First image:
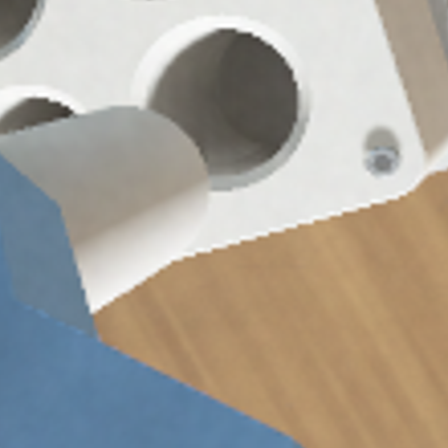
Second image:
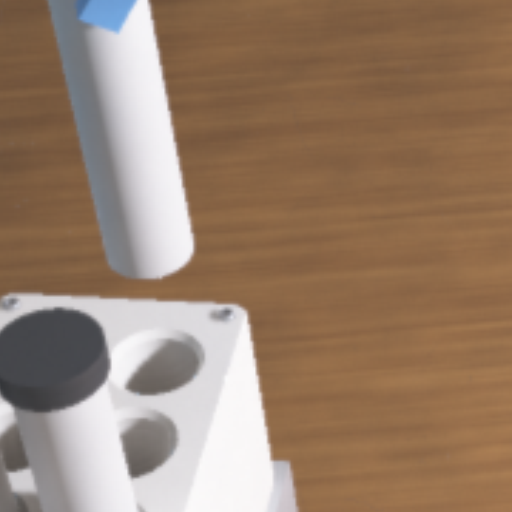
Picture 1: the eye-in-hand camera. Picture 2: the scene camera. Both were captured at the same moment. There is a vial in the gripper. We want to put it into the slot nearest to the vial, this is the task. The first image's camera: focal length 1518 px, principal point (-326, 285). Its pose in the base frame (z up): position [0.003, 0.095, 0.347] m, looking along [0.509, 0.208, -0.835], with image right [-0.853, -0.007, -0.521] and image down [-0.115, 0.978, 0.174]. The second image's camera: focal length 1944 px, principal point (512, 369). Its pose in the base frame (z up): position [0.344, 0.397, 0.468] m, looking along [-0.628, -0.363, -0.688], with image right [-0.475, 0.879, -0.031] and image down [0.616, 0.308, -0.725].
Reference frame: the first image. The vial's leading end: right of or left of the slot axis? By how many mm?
Left, 2.0 mm
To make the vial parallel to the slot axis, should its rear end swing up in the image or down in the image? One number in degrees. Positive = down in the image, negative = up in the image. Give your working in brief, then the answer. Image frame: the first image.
Tip at (123, 190)
20 mm back along its center line: (78, 210)
If it were straight, that would be at (78, 210)
The difference has a component of 0.0 px up in the image
At about 8.24 px/mm, that's 0.0 / 8.24 = 0.0 mm
Its rear end leans asin(0.0 / 20) = 0° that way
Final answer: 0
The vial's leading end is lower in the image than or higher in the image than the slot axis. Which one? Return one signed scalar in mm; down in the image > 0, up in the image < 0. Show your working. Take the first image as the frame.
Tip at (123, 190), slot at (217, 104)
Gap along the axis ≈ 43.2 mm
Pushed straight in, it lands at (199, 156)
Its miss has a component of 52.8 px down in the image
Scale that way ≈ 6.51 px/mm
Offset = 52.8 / 6.51 = 8.1 mm
Final answer: 8.1
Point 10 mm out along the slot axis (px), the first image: (202, 109)
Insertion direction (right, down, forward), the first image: [0.52, -0.17, 0.84]
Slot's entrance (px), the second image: (155, 361)
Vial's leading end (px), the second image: (150, 253)
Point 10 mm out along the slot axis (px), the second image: (150, 334)
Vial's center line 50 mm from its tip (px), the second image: (117, 94)
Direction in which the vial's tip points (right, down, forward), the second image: [0.03, 0.72, 0.69]
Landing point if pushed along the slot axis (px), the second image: (175, 374)
